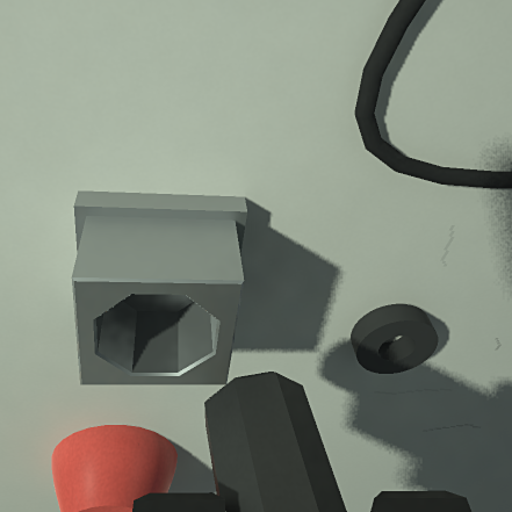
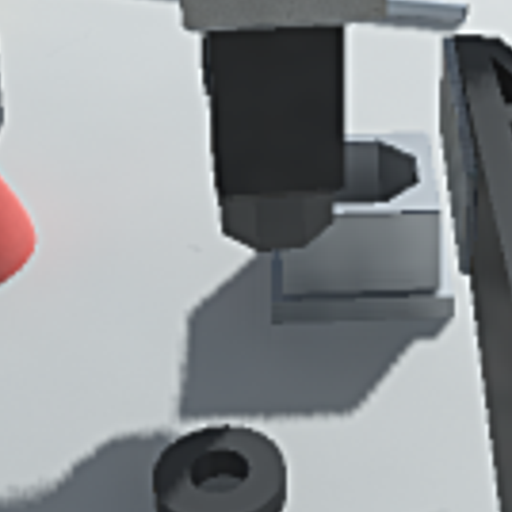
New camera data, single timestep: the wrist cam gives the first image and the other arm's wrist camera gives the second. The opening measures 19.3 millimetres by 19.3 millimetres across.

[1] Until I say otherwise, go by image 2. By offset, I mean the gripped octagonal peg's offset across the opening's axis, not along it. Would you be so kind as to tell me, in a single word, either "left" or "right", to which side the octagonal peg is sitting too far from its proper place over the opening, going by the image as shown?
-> left
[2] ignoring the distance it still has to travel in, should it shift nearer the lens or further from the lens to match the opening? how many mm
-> further from the lens, 17.3 mm
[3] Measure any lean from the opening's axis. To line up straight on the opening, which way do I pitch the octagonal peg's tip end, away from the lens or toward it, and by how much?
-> Toward the lens, 6.3°
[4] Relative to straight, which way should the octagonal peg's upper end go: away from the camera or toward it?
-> Its upper end should go away from the camera.
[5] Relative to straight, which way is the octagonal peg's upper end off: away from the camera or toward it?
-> Its upper end is off toward the camera.
